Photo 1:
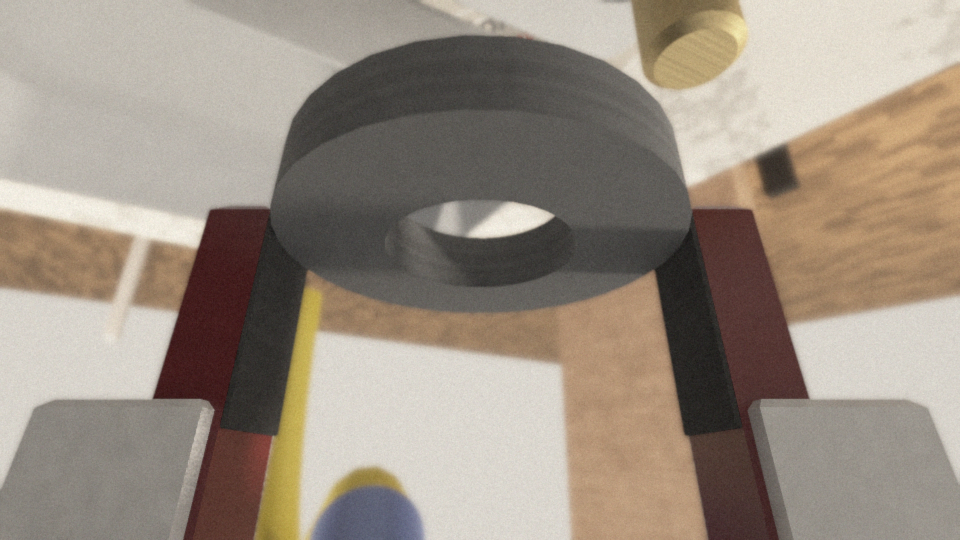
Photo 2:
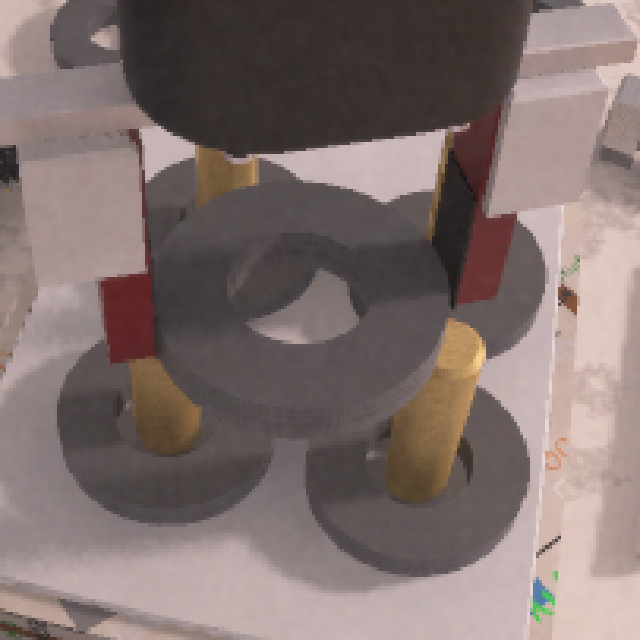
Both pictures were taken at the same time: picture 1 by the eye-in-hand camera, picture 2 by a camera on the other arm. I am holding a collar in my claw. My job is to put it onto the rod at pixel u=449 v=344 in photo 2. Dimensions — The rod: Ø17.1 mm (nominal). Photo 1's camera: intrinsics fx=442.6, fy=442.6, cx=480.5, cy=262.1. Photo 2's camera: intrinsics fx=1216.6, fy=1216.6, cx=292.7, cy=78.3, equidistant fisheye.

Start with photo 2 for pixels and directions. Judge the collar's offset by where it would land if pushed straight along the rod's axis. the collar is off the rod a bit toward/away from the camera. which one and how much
toward, 18.3 mm
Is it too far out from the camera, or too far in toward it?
Too far in toward the camera, 18.3 mm.
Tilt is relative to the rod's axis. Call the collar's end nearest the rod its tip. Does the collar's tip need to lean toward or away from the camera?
It needs to lean away from the camera.
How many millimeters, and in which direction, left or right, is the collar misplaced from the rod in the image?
32.6 mm, left
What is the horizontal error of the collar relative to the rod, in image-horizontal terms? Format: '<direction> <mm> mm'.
left 32.6 mm
